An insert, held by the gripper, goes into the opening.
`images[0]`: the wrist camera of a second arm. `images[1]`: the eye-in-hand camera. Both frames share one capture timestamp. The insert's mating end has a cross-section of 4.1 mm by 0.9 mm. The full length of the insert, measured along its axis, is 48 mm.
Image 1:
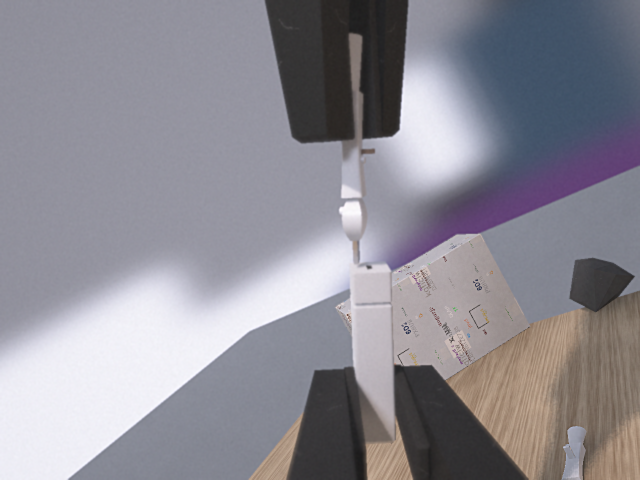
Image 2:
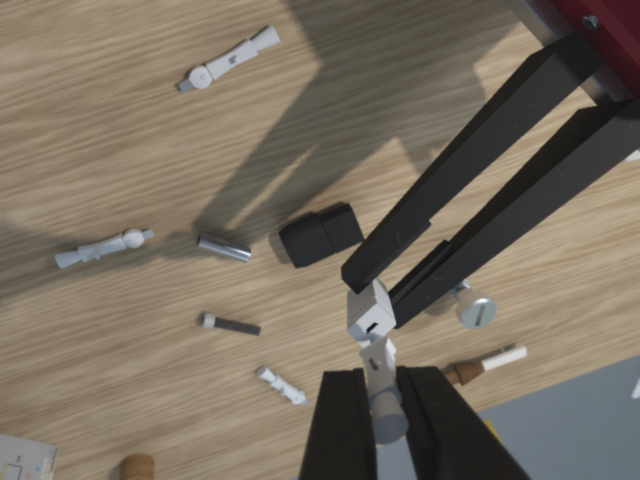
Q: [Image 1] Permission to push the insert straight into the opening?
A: Not yet. Roll the insert 13° anticlockwise, as seen from its tail end. Move the insert 2.6 mm to the right and 0.9 mm toward the viewer. Then push it straight in.
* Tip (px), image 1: (357, 263)
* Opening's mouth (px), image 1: (369, 267)
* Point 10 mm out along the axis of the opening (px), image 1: (367, 221)
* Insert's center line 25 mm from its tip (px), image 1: (352, 148)
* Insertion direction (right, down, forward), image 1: [0.05, 0.99, 0.15]
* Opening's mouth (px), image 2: (371, 327)
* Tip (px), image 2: (375, 337)
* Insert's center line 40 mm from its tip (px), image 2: (385, 409)
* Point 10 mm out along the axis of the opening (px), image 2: (373, 340)
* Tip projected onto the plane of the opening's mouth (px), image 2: (375, 336)
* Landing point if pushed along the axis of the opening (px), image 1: (357, 266)
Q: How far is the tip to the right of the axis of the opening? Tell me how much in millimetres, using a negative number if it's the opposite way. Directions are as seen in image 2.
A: 0.6
